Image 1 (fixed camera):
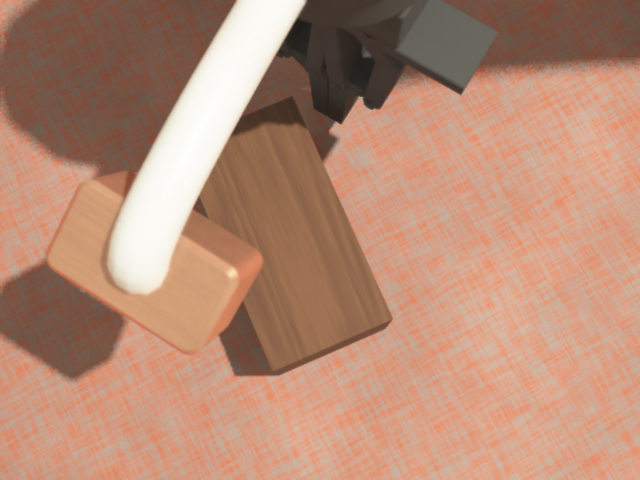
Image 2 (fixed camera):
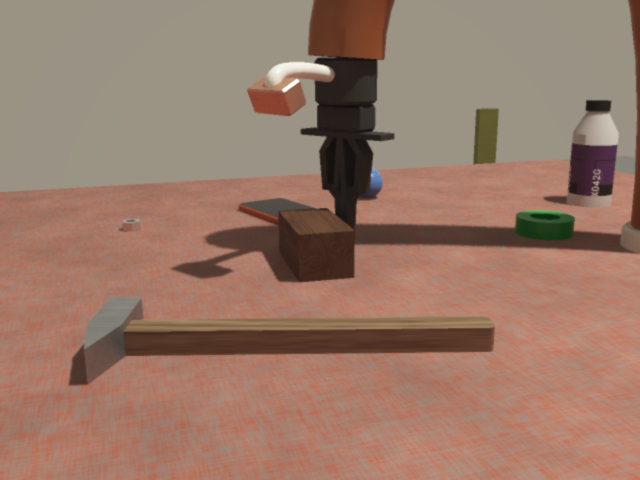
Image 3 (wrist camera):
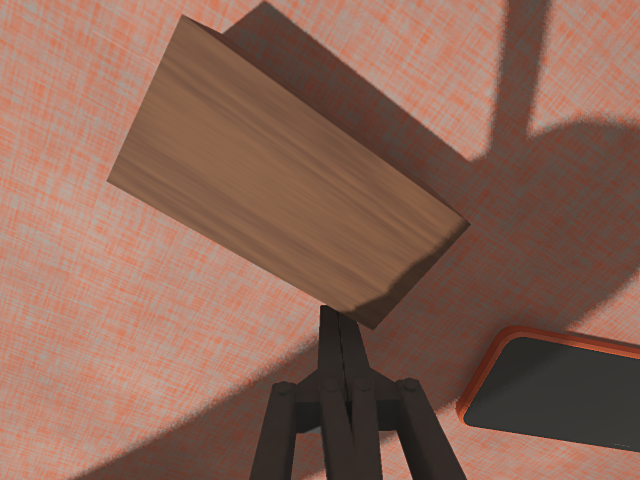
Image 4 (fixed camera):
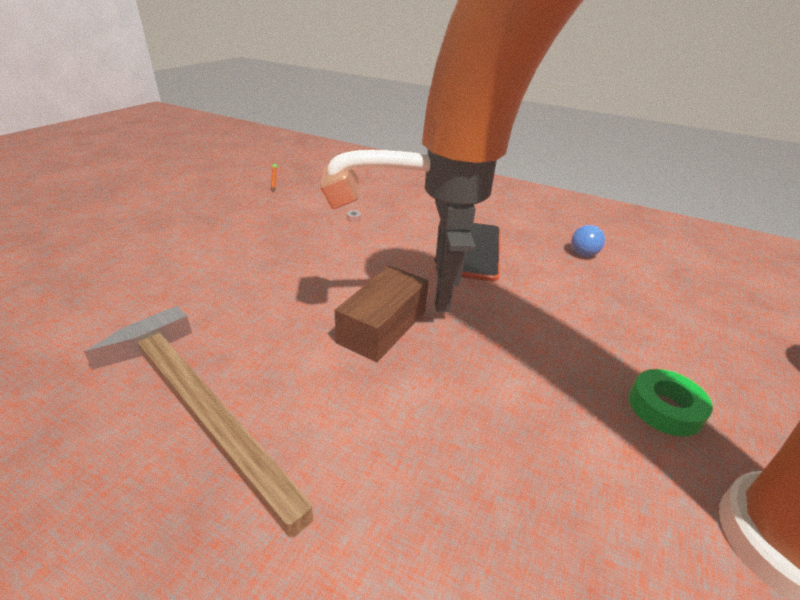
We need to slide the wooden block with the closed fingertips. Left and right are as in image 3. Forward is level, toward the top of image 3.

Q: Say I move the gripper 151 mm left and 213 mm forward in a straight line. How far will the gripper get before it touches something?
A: About 27 mm
